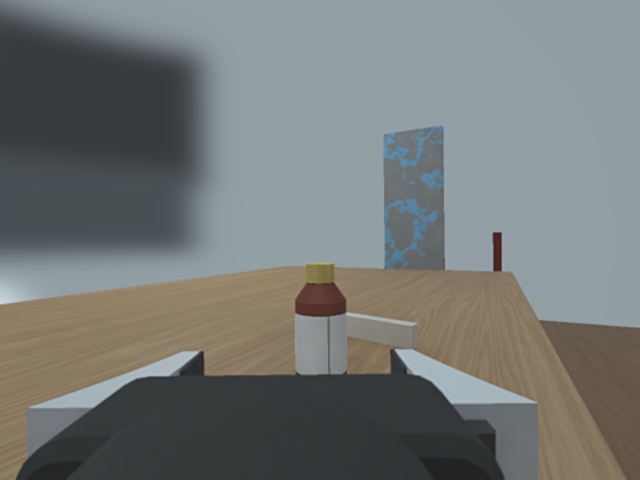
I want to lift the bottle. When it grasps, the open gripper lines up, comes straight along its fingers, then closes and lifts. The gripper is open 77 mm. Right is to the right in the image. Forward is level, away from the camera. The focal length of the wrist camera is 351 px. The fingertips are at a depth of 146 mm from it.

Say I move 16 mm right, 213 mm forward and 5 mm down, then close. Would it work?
Yes.

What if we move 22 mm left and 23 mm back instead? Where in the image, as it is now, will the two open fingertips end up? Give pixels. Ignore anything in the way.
(119, 390) and (339, 388)

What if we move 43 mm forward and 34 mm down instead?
(231, 400) and (374, 399)

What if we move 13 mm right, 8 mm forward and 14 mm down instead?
(241, 392) and (417, 390)

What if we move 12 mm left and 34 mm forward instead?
(203, 343) and (354, 341)

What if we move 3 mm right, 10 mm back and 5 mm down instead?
(204, 388) and (404, 386)

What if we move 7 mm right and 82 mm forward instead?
(257, 321) and (376, 319)

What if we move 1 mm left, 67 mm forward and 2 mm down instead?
(239, 330) and (366, 328)

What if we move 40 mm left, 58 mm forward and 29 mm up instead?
(167, 281) and (300, 280)
